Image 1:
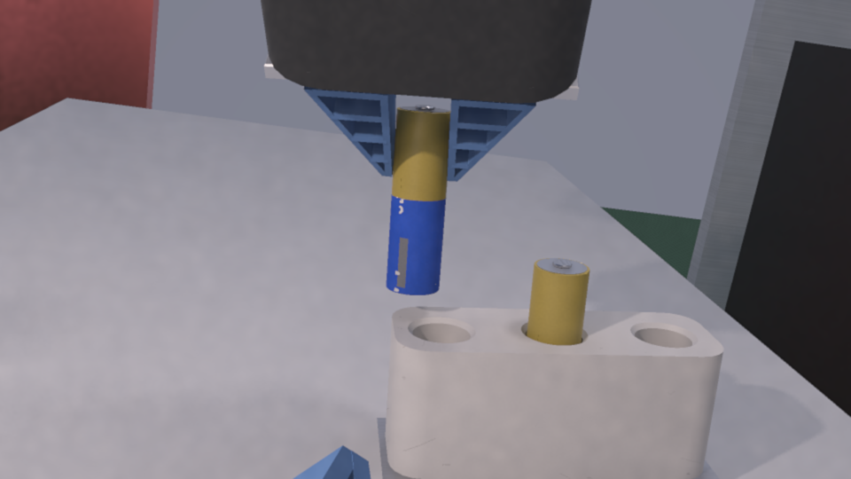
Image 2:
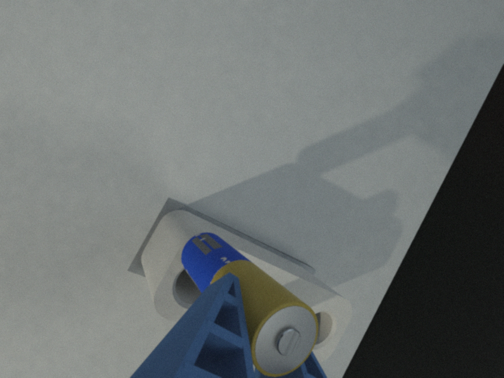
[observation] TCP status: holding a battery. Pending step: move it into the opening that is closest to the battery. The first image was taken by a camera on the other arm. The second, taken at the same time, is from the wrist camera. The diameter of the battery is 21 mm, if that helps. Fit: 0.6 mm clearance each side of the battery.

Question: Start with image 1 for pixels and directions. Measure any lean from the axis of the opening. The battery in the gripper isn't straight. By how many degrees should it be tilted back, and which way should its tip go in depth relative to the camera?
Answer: 3°, tip away from the camera
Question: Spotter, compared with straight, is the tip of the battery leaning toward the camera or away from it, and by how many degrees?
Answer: Toward the camera, 3°
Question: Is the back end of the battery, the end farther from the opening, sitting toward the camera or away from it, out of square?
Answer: Away from it
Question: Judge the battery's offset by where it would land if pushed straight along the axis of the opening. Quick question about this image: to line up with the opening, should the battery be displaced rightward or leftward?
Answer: It should be displaced rightward.
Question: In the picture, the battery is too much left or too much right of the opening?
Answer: Too much left
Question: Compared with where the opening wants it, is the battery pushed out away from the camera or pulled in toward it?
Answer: Pushed out
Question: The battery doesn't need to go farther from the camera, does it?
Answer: No, it doesn't.
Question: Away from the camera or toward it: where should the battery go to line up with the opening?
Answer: Toward it
